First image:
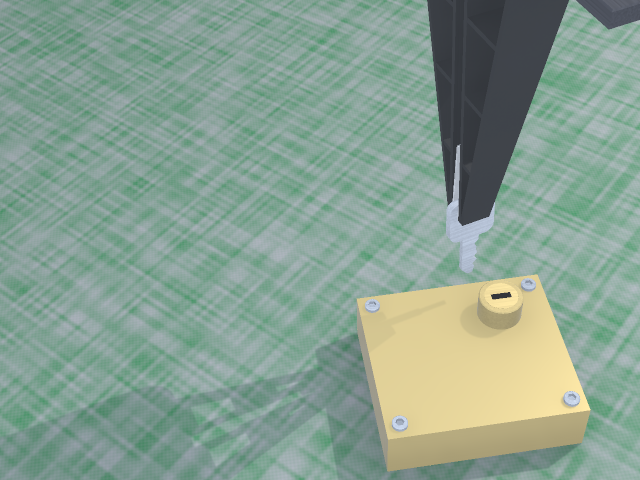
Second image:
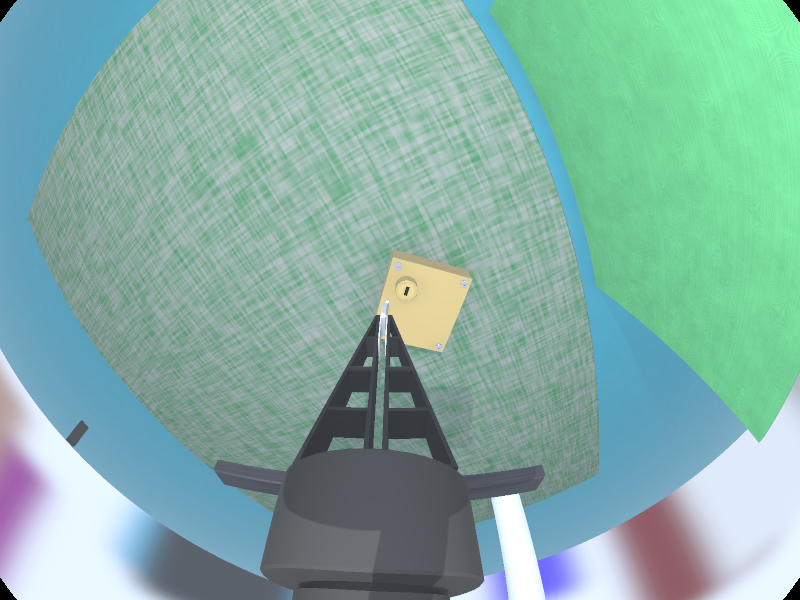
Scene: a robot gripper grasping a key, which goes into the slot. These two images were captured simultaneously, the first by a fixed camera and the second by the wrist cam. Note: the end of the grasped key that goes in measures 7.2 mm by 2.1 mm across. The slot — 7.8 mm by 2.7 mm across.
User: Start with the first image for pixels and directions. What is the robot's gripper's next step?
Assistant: Swing the key's tail end 2° right and 2° to the near side, pivoting on its tip. Twist it 15° clockwise, as seen from its tail end. Move the key 13.9 mm right and 8.2 mm to the near side. Then guide it straight in.
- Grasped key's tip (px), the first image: (468, 270)
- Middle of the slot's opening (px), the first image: (501, 295)
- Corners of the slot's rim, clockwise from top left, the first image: (490, 294), (510, 291), (511, 297), (492, 299)
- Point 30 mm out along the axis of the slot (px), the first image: (508, 243)
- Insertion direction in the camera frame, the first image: [0.04, 0.69, 0.72]
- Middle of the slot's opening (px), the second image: (406, 291)
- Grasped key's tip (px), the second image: (387, 300)
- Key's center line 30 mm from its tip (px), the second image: (384, 319)
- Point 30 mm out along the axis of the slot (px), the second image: (408, 308)
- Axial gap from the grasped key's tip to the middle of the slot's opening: 3.1 mm
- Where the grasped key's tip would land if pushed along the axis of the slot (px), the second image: (387, 298)
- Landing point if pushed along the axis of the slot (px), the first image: (467, 276)
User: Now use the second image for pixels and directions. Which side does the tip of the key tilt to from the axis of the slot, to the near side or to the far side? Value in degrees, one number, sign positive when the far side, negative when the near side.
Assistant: -1
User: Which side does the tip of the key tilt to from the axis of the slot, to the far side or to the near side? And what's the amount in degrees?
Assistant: Near side, 1°
